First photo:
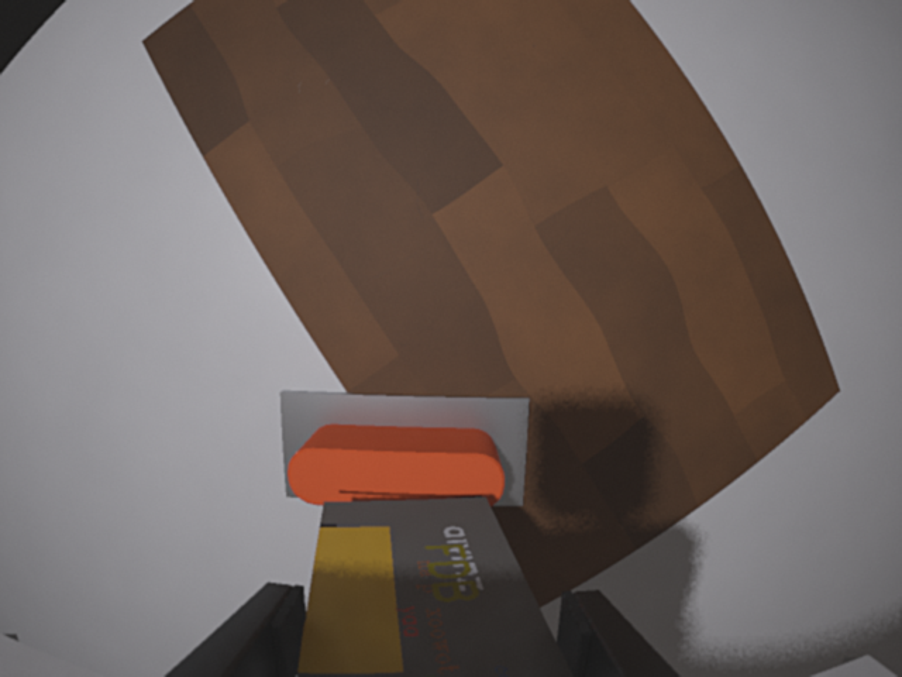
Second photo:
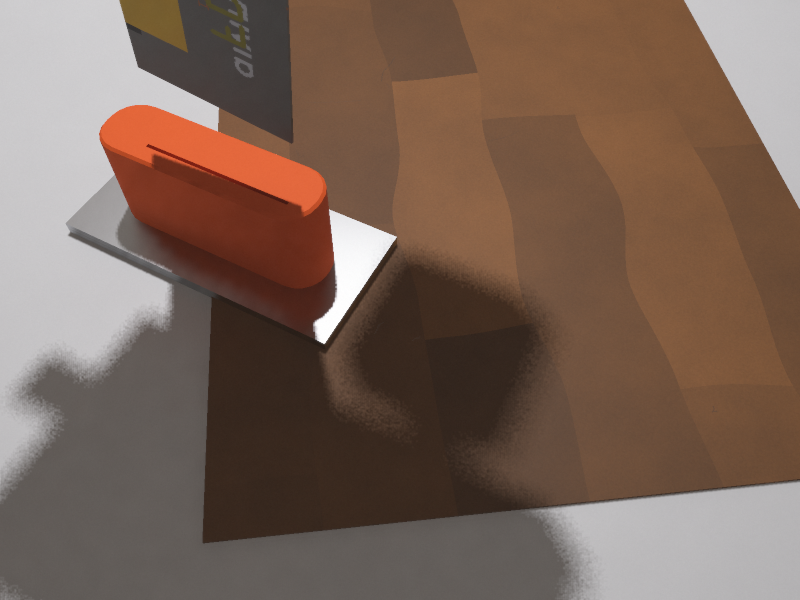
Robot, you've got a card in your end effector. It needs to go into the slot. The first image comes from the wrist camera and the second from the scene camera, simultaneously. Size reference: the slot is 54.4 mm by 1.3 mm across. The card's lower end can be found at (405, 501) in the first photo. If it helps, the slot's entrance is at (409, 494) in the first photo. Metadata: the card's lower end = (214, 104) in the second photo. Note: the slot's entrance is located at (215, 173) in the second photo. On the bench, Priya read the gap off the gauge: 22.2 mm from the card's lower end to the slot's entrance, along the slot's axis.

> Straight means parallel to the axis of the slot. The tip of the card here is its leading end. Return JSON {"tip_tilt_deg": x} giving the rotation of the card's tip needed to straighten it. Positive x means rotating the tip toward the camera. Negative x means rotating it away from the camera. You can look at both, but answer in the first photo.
{"tip_tilt_deg": -2.0}

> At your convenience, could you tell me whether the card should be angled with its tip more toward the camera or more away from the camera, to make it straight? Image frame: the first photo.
Away

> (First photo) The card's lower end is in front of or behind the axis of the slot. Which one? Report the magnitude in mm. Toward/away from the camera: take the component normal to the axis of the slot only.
7.1 mm in front

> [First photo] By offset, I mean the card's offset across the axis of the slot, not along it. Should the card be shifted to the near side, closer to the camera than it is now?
No

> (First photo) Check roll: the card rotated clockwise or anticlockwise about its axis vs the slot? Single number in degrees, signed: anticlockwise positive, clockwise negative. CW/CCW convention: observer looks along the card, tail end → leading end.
0.0

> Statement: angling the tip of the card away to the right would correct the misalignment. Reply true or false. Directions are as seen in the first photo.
true

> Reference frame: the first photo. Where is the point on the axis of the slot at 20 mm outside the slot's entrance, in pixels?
(405, 517)

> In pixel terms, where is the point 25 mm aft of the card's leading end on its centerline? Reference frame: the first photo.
(411, 540)

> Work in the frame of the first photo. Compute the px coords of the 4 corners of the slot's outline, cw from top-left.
(341, 490), (479, 494), (479, 497), (341, 493)

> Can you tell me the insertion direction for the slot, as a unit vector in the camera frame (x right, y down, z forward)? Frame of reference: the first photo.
[-0.01, -0.11, 0.99]

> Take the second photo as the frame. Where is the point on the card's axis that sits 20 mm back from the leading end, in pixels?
(205, 53)

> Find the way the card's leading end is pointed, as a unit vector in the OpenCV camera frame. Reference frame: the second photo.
[-0.09, 0.46, 0.88]

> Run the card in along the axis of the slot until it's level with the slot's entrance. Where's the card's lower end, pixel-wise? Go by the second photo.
(228, 159)

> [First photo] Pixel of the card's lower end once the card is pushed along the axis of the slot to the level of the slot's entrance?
(410, 477)

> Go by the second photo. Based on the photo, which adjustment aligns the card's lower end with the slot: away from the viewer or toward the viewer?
toward

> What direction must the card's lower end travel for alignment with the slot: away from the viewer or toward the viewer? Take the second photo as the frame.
toward

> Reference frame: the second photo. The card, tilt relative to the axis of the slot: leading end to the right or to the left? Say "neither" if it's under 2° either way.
left

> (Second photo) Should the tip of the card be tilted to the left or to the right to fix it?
The tip should be tilted to the right.
